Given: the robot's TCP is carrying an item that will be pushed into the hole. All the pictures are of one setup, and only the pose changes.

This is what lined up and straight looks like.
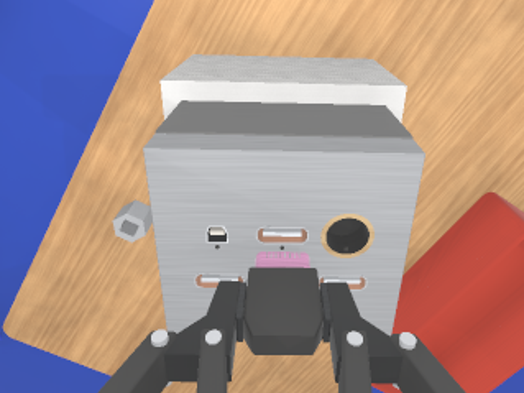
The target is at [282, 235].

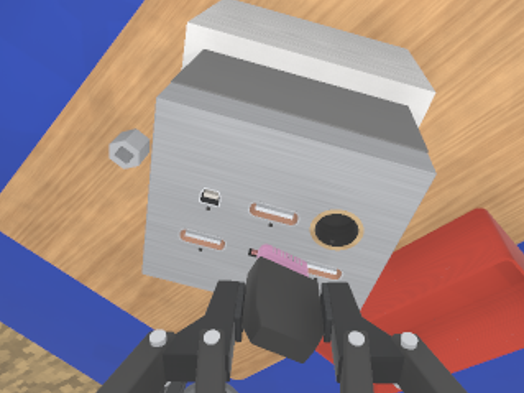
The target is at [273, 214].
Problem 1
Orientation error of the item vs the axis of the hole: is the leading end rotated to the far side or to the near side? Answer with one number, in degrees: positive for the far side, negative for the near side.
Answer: 8
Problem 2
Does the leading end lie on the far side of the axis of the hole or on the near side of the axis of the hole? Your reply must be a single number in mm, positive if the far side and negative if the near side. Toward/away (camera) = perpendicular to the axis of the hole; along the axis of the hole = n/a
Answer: 5
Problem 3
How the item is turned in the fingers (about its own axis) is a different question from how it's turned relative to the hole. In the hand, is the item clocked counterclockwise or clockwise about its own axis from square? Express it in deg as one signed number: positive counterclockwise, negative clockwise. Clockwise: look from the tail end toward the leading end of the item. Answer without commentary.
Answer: -28
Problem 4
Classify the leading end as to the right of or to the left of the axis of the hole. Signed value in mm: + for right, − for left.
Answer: 7
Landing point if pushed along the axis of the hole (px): [287, 225]

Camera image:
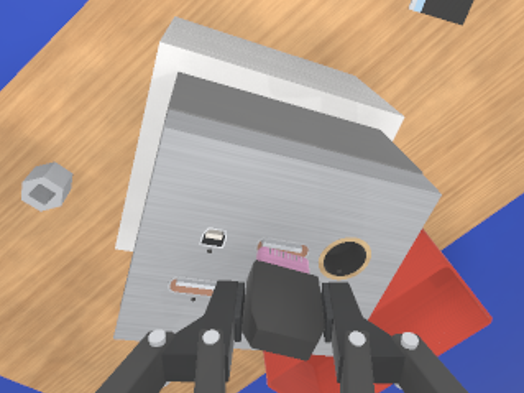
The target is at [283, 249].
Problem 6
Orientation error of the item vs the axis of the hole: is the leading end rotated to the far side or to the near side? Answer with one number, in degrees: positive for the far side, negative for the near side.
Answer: 5
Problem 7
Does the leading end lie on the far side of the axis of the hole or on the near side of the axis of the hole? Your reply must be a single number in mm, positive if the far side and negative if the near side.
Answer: 2
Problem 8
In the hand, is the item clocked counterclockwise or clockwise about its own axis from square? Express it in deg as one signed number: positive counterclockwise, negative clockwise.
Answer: -18
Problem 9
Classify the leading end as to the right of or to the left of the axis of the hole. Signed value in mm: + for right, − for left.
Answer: -1
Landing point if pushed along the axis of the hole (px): [281, 252]

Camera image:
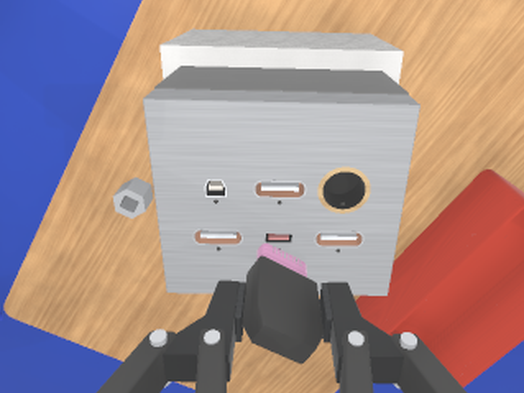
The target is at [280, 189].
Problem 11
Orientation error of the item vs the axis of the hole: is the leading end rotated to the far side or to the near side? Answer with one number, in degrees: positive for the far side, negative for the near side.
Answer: 0
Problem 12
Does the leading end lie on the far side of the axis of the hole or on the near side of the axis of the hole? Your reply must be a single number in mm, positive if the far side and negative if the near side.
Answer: 17
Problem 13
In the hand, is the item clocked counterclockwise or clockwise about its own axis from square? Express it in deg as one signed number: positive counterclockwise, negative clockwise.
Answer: -31
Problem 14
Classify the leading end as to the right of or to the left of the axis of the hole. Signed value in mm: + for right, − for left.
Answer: 1
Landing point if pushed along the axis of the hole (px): [281, 222]

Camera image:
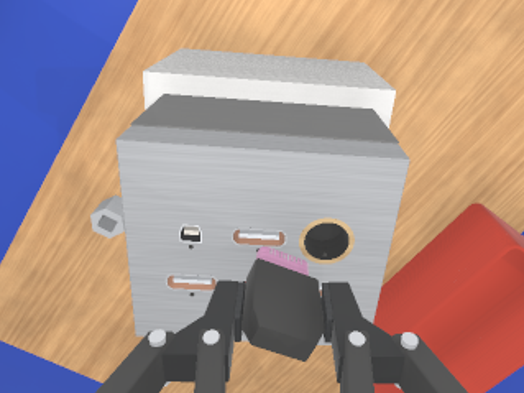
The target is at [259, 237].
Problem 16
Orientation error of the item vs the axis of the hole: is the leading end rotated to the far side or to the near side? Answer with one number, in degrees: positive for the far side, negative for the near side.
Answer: 1
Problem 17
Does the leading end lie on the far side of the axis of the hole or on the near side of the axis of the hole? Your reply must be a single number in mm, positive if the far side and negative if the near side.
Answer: 3
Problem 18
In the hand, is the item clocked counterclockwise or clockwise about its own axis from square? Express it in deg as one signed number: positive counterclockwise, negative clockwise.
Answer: -23
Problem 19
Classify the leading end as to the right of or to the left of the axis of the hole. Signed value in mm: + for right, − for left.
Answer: 10
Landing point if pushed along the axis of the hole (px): [282, 244]

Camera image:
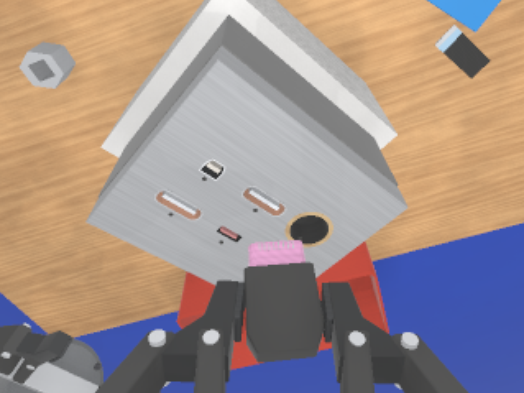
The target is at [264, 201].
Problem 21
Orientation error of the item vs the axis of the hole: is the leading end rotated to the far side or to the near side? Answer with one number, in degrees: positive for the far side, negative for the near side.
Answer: -9
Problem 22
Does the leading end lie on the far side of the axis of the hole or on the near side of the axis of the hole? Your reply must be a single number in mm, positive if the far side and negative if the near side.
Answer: -2
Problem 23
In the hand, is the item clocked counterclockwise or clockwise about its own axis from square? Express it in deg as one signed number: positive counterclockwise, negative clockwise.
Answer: -1
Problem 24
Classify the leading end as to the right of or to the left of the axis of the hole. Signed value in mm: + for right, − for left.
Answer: 4
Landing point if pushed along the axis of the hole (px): [272, 198]

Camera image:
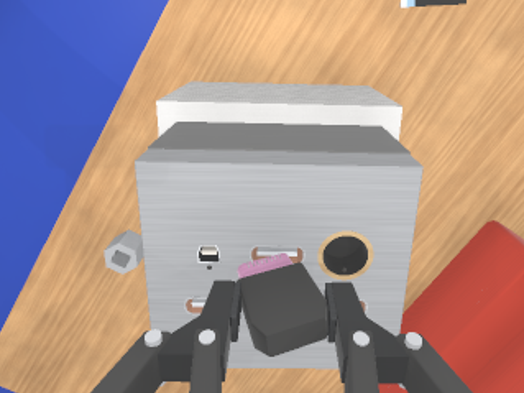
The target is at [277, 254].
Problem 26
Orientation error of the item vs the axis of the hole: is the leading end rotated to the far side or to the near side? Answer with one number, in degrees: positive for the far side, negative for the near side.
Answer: 2
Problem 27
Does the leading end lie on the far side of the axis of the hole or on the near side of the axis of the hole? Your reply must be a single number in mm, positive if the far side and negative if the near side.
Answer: 0
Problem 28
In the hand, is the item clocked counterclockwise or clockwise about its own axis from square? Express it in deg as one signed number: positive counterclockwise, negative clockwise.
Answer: 7
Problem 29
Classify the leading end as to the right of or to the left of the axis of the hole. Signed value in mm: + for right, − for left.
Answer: -5
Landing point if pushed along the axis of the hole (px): [264, 255]

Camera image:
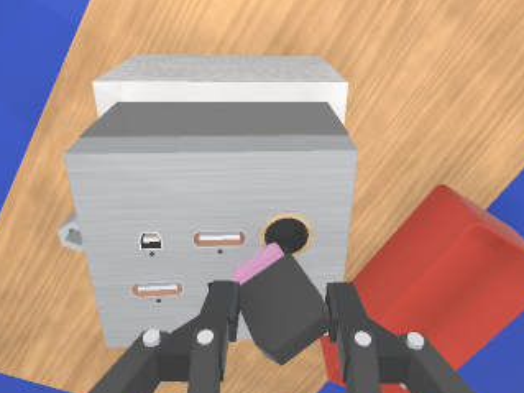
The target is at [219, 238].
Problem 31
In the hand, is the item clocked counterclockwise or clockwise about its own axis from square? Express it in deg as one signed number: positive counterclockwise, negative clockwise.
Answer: 25
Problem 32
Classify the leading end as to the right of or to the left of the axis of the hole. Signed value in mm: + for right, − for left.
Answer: 15
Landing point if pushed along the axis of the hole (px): [255, 238]
